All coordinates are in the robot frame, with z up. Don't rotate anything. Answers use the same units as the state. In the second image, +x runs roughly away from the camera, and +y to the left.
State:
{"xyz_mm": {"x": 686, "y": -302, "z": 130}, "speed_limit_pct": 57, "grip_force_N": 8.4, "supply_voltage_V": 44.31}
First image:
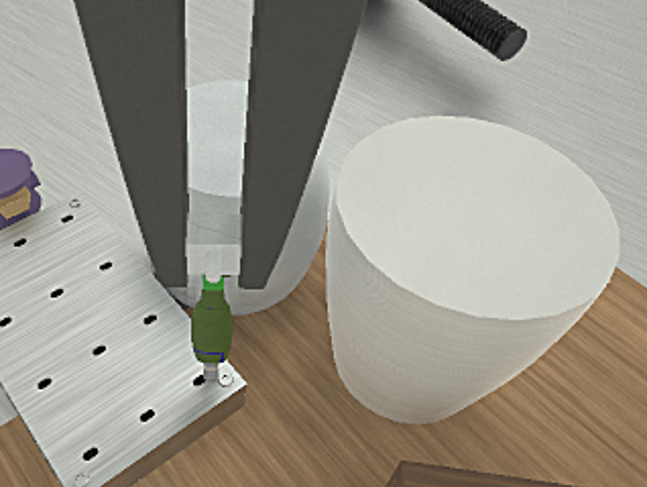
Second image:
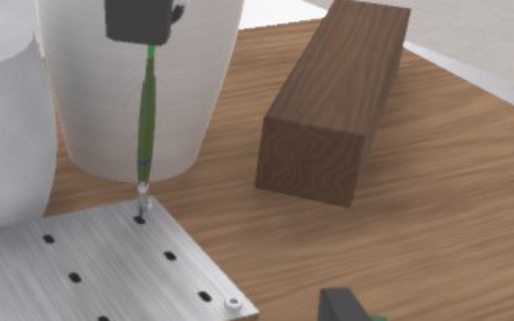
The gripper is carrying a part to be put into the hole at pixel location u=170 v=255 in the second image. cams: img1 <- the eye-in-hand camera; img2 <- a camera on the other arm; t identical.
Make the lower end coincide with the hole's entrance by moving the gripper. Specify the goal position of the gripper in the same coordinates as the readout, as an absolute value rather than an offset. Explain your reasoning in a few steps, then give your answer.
Now at {"x": 686, "y": -302, "z": 130}
Move by {"x": -25, "y": -7, "z": 0}
x: 686 - 25 = 661
y: -302 - 7 = -309
z: 130 + 0 = 130
Answer: {"x": 661, "y": -309, "z": 130}

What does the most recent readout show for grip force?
8.4 N

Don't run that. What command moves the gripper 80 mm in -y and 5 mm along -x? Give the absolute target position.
{"x": 681, "y": -382, "z": 130}
